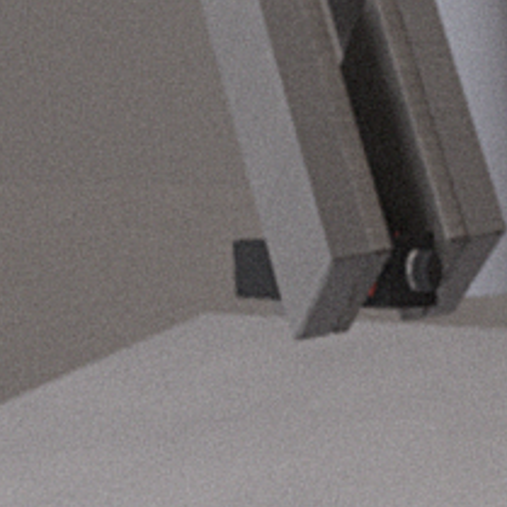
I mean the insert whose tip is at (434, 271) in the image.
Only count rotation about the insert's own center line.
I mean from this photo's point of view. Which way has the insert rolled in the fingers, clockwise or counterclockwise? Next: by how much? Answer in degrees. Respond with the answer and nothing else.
clockwise, 6°
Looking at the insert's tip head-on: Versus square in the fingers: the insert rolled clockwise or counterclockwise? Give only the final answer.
clockwise
